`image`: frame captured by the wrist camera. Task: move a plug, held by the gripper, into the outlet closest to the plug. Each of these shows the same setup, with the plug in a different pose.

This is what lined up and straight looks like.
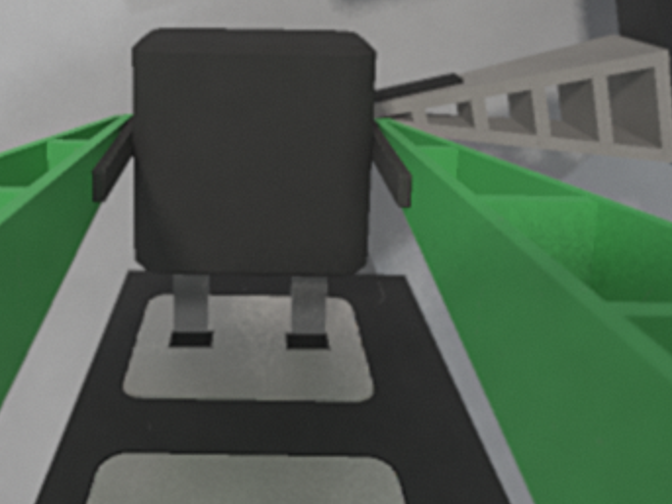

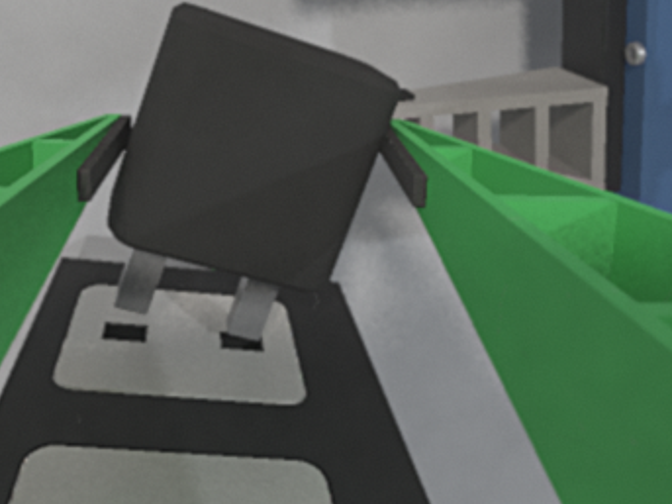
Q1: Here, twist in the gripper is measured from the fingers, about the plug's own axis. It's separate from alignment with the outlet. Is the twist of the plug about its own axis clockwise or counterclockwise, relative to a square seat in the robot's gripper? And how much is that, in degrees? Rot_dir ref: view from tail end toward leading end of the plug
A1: Counterclockwise, 9°
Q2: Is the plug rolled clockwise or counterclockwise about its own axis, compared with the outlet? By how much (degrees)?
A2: Counterclockwise, 4°
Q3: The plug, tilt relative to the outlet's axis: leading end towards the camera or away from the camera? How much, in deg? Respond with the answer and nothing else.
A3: Towards, 1°
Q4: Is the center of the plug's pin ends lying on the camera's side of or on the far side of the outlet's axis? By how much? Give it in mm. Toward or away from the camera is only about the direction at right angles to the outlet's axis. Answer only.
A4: 0 mm
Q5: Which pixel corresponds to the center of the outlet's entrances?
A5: (183, 336)
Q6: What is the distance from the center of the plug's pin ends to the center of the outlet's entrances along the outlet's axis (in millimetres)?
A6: 3 mm

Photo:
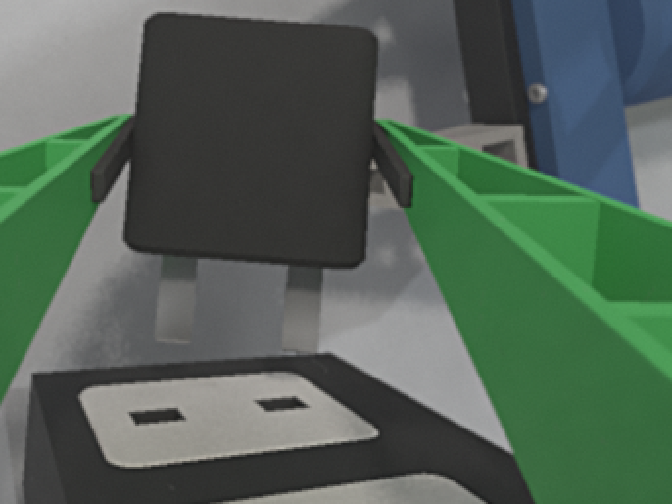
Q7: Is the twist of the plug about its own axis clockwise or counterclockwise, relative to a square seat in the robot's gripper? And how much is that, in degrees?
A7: 0°
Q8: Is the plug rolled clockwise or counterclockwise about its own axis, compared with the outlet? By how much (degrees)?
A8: Clockwise, 22°
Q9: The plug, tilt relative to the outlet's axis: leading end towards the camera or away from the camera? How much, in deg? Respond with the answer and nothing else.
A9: Away, 2°
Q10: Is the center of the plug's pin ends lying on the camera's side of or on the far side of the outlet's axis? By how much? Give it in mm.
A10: Far side, 4 mm
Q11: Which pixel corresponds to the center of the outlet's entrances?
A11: (221, 409)
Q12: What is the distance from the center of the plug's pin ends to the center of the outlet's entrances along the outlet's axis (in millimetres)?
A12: 9 mm

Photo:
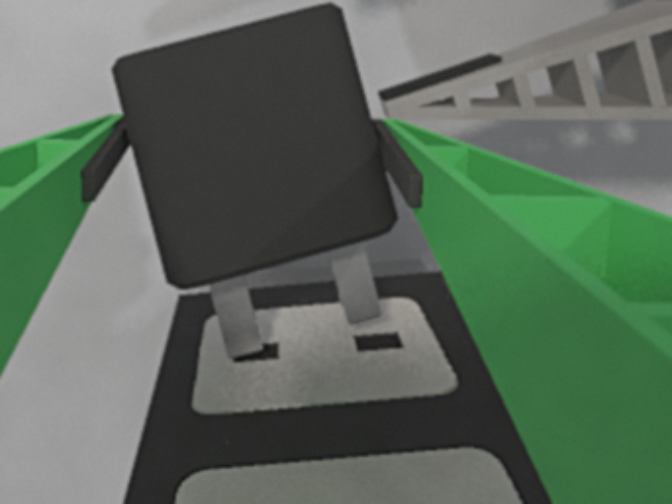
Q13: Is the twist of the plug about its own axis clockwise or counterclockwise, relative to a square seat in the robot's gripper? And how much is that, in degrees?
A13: Counterclockwise, 2°
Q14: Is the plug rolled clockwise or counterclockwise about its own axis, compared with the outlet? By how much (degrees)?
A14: Counterclockwise, 4°
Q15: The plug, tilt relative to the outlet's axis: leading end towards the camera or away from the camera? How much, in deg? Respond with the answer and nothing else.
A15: Towards, 6°
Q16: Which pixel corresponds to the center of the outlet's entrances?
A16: (317, 347)
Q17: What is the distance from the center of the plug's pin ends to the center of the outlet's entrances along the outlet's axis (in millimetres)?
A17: 2 mm

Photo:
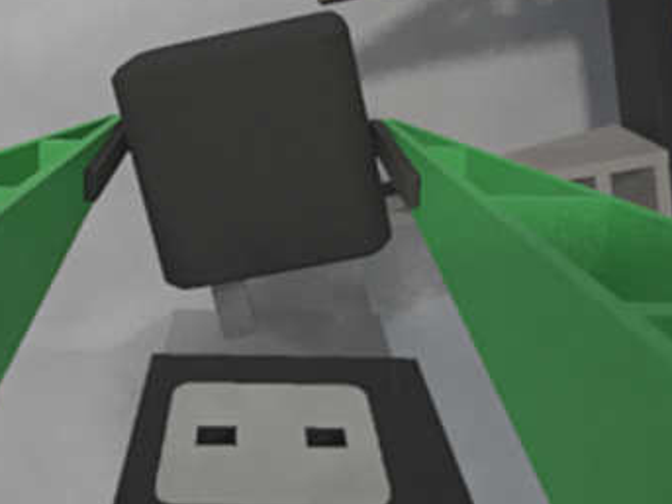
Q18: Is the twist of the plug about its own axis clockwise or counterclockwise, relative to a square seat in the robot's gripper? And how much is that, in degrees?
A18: Clockwise, 3°
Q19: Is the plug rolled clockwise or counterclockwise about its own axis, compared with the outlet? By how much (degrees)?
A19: Clockwise, 3°
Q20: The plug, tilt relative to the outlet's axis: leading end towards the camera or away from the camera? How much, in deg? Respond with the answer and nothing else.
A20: Away, 1°
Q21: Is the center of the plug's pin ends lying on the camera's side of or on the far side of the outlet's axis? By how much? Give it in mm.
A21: Camera's side, 4 mm
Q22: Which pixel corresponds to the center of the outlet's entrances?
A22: (271, 436)
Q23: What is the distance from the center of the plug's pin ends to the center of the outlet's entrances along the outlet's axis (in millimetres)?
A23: 27 mm

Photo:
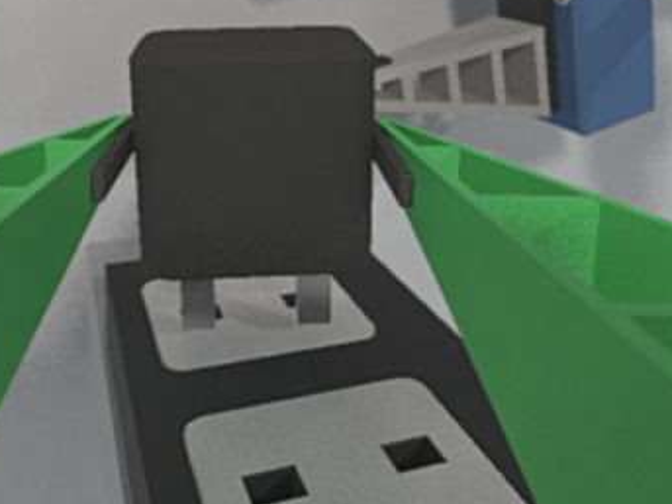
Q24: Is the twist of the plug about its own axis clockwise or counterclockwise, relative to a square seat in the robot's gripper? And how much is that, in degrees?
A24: Counterclockwise, 3°
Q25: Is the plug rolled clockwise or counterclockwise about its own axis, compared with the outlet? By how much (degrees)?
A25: Clockwise, 14°
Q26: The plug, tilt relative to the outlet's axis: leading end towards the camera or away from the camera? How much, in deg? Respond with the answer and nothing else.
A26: Away, 3°
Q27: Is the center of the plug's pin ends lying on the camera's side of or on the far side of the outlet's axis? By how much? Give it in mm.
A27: Camera's side, 11 mm
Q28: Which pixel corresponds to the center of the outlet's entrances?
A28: (252, 306)
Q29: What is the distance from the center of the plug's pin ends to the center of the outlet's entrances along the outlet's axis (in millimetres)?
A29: 3 mm

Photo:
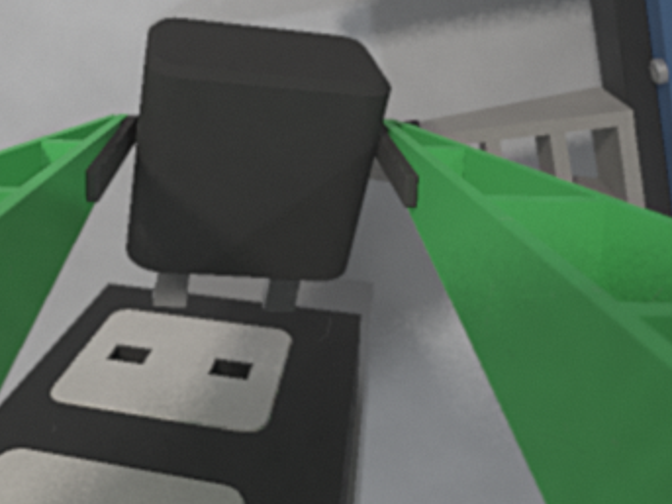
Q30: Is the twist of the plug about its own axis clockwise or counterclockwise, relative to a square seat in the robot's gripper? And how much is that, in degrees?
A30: Counterclockwise, 6°
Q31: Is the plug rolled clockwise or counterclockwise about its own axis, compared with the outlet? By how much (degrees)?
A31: Counterclockwise, 19°
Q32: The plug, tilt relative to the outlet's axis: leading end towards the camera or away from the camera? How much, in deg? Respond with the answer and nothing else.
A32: Away, 14°
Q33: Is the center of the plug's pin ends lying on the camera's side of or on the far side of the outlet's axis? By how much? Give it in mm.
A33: Camera's side, 2 mm
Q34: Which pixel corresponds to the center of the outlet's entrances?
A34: (179, 361)
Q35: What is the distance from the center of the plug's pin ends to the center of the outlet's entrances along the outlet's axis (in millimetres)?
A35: 14 mm

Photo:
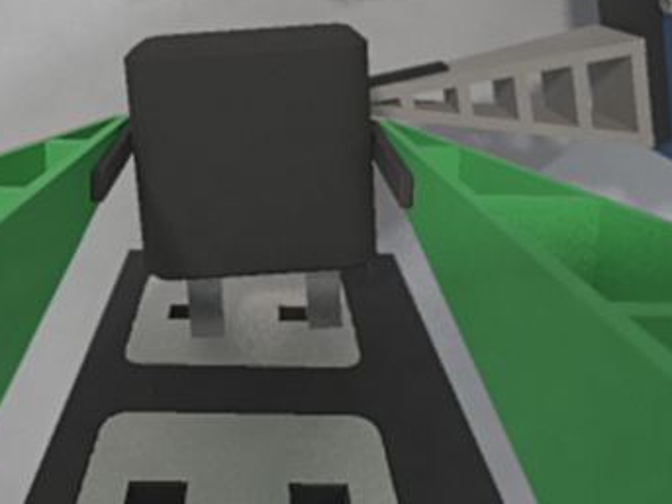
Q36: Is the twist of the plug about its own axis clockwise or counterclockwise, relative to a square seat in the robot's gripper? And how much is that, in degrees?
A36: 0°
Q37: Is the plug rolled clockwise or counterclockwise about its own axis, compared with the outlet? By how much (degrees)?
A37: 0°
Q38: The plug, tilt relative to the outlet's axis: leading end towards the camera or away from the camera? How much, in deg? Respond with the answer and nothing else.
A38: Towards, 1°
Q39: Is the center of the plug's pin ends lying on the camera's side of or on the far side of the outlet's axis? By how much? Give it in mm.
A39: Camera's side, 8 mm
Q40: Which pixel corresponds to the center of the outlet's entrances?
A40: (243, 312)
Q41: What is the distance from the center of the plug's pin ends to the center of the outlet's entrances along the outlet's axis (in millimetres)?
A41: 1 mm
